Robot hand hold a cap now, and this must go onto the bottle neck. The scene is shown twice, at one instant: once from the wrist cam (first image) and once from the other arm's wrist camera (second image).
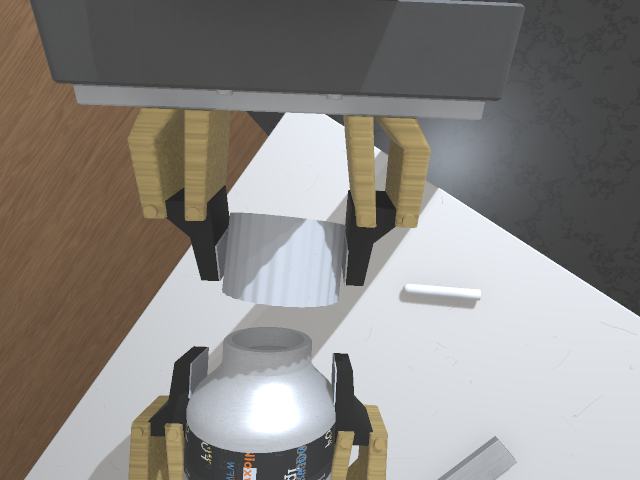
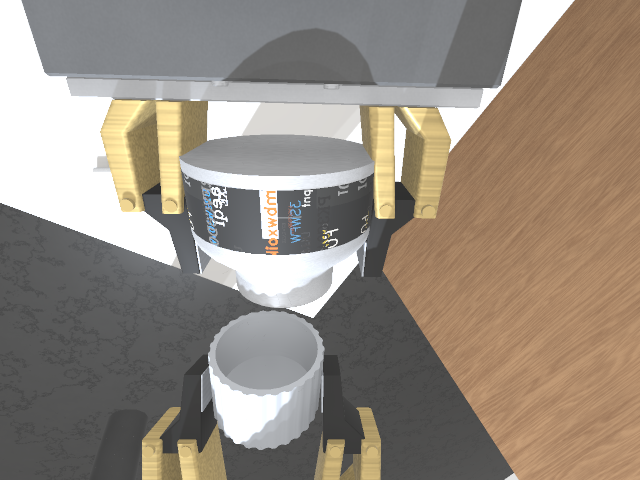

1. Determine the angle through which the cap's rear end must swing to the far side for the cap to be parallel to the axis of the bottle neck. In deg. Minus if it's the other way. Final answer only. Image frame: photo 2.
0
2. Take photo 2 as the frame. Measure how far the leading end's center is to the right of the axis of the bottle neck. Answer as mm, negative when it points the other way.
-9
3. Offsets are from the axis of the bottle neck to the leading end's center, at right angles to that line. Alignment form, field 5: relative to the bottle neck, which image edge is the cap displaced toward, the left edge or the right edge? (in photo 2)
Left edge
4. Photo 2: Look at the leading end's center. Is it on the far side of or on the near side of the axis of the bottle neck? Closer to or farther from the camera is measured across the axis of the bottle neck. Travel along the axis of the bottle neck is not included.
Near side
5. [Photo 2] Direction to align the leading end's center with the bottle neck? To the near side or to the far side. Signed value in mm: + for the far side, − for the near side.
15
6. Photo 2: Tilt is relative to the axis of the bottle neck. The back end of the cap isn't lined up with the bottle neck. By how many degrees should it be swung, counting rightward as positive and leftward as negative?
+3°
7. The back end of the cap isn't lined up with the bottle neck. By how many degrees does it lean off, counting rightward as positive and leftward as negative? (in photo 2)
-3°
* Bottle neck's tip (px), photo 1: (268, 338)
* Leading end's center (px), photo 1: (281, 293)
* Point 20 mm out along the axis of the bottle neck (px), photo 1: (270, 296)
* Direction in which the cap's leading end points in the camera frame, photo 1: [-0.10, 0.99, 0.00]
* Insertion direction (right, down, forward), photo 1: [-0.05, 1.00, -0.01]
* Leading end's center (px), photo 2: (267, 346)
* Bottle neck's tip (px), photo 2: (285, 279)
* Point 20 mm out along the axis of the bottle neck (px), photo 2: (286, 314)
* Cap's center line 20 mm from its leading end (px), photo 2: (267, 379)
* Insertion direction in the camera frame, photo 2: [0.02, -0.89, -0.45]
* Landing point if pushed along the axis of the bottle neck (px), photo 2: (264, 301)
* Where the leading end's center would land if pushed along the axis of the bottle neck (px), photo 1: (278, 350)
